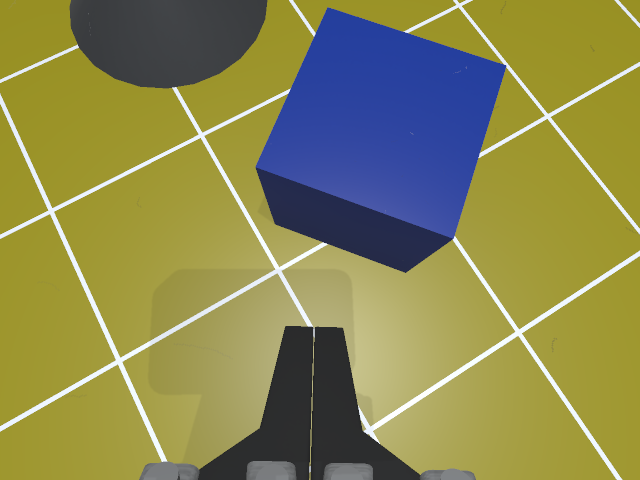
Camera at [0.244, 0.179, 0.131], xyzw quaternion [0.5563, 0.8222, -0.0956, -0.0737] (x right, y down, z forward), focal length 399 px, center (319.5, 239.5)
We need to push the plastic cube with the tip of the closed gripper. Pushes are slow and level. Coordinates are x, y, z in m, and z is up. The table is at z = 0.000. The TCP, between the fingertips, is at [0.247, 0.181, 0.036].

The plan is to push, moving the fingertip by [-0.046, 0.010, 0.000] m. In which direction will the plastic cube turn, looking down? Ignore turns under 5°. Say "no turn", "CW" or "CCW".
CCW

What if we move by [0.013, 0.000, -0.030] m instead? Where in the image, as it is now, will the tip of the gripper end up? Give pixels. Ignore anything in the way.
[296, 393]

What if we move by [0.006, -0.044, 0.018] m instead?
[86, 300]
